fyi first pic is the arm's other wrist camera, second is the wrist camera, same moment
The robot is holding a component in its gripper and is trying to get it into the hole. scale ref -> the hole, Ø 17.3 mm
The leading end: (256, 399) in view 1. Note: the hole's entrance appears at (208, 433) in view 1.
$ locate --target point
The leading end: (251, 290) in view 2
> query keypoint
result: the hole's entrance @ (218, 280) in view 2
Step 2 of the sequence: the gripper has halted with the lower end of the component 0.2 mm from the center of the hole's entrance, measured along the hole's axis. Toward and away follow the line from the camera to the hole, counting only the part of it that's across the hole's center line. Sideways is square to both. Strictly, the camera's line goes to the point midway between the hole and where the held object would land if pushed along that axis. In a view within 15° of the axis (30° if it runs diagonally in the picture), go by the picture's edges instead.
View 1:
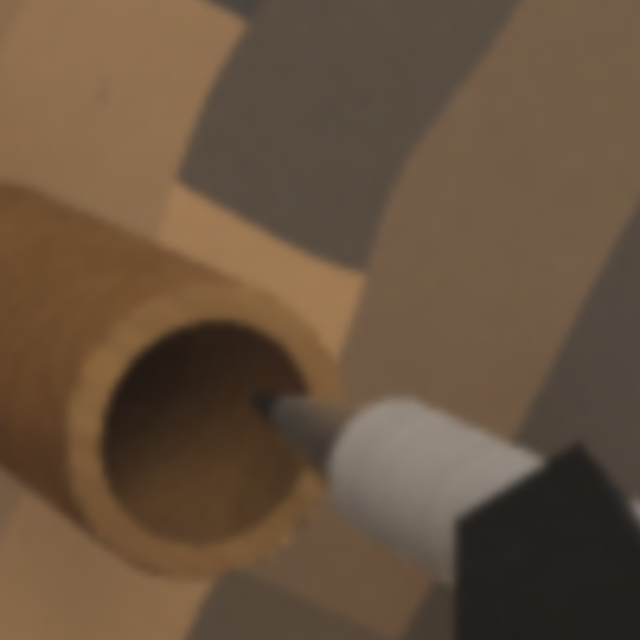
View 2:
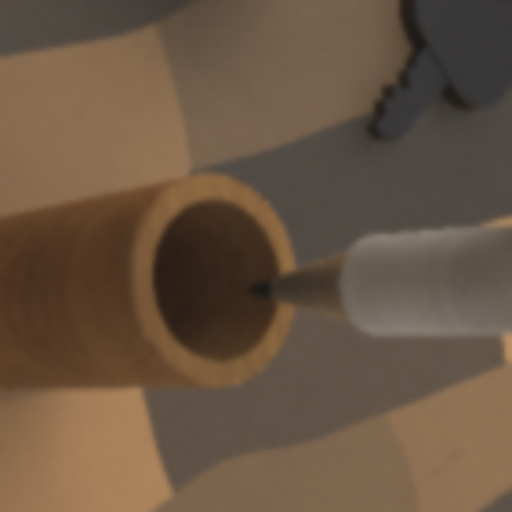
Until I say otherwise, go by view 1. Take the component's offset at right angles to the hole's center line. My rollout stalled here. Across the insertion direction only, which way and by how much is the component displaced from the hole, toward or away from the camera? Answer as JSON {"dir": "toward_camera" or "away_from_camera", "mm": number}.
{"dir": "away_from_camera", "mm": 2.0}
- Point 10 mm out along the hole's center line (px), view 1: (268, 469)
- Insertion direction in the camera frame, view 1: [-0.27, -0.15, 0.95]
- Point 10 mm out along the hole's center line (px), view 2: (278, 273)
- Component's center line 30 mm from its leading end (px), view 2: (460, 281)
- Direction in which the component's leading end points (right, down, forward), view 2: [-0.61, -0.03, 0.79]
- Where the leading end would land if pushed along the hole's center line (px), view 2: (250, 290)
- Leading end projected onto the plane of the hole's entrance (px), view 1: (255, 398)
